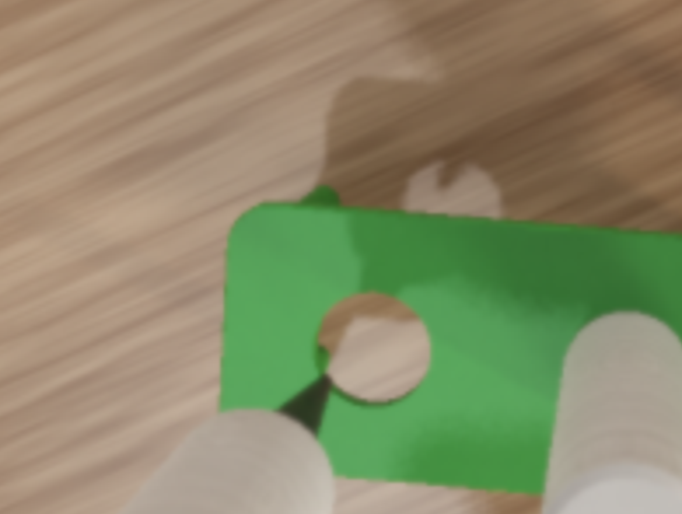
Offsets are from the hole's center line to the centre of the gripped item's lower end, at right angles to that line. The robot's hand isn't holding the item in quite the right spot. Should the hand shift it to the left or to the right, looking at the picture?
It should shift it to the right.
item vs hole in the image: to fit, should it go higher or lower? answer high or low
high
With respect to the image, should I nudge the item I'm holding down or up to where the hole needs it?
up
